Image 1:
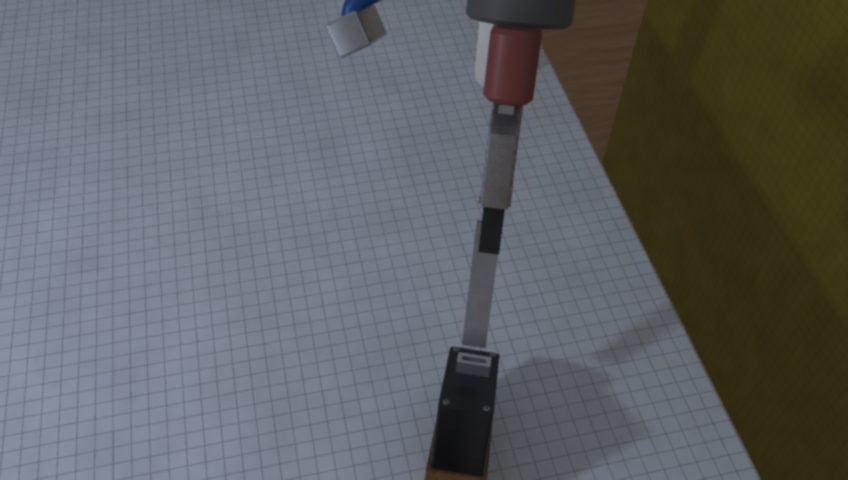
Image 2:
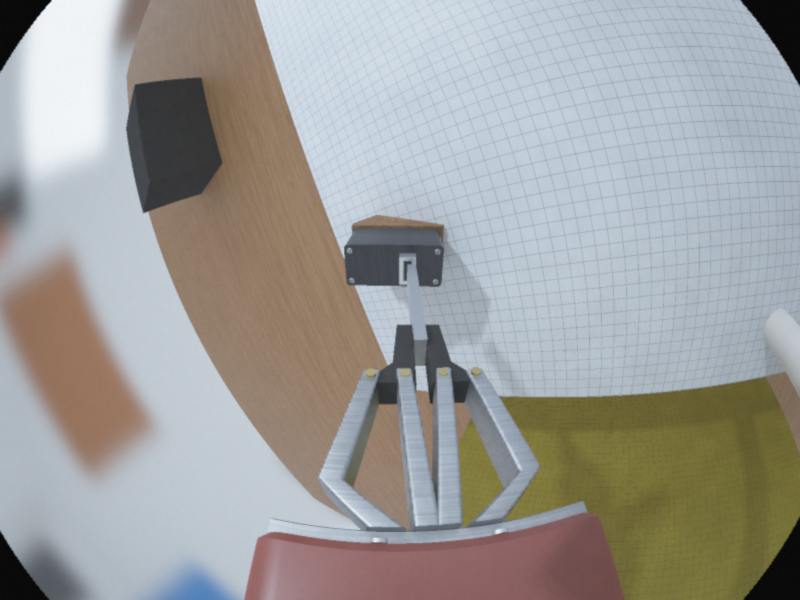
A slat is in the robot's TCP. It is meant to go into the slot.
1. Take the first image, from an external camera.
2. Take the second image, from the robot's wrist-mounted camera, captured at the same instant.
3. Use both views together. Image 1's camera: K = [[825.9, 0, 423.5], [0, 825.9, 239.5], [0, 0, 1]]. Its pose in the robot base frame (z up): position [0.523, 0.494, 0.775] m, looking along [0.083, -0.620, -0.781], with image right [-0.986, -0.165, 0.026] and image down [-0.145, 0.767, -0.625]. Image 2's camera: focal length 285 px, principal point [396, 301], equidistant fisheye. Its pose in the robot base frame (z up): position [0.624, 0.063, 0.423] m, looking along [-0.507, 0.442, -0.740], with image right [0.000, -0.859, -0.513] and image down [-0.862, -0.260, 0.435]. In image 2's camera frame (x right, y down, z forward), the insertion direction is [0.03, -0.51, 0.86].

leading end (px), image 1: [473, 344]
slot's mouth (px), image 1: [474, 358]
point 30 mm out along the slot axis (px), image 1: [479, 324]
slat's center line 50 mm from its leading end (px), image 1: [481, 284]
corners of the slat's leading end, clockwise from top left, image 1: [462, 341], [486, 344], [485, 348], [461, 345]
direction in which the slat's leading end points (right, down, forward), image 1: [-0.09, 0.93, 0.35]
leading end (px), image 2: [411, 274]
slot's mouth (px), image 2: [407, 271]
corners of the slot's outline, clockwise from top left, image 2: [403, 261], [412, 261], [411, 281], [403, 281]
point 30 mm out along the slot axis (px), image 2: [407, 287]
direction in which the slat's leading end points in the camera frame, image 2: [0.00, -0.49, 0.87]
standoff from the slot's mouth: 10.4 mm
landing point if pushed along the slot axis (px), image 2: [411, 269]
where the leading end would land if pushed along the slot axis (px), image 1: [472, 356]
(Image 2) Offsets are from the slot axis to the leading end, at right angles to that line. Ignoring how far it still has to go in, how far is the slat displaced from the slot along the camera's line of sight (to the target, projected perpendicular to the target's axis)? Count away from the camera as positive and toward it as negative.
-1.8 mm
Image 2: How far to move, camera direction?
1.8 mm away from the camera.
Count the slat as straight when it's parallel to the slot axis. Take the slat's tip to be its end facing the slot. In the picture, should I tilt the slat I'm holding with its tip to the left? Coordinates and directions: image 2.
No
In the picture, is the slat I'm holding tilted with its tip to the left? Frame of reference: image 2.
Yes
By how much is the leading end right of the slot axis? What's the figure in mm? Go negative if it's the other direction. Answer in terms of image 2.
3.0
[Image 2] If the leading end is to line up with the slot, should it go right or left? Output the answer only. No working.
left
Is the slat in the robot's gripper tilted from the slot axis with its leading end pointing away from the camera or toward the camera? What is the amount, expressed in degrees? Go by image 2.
away, 1 deg
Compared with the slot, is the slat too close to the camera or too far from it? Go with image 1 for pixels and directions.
Too far
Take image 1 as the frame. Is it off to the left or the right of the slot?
left
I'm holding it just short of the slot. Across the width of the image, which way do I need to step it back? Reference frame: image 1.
To the right.
